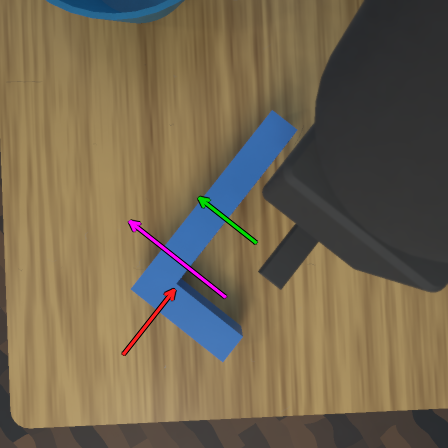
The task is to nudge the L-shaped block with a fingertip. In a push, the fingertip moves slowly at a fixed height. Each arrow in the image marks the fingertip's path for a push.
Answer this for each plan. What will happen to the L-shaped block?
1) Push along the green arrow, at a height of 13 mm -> It slides, and turns counterclockwise by about 20° (seen from above).
